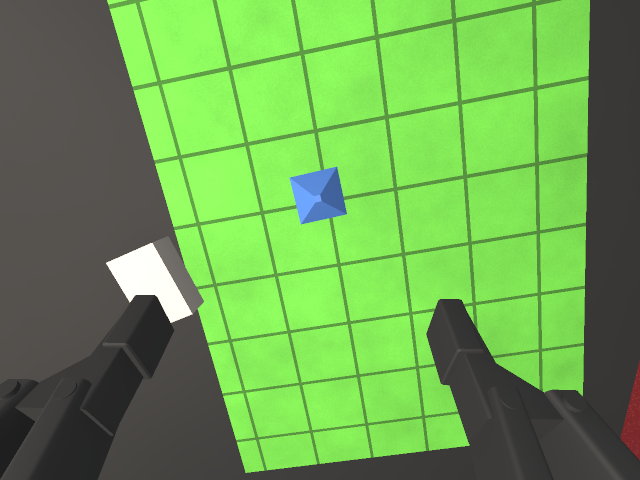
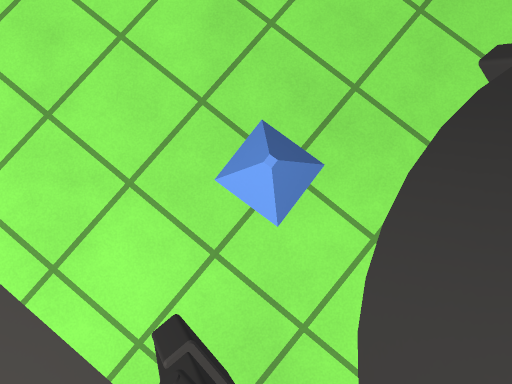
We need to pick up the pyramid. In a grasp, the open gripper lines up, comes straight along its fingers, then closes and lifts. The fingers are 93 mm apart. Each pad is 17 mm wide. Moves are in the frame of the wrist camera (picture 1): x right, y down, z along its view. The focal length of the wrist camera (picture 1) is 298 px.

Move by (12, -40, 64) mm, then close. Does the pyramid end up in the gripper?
No
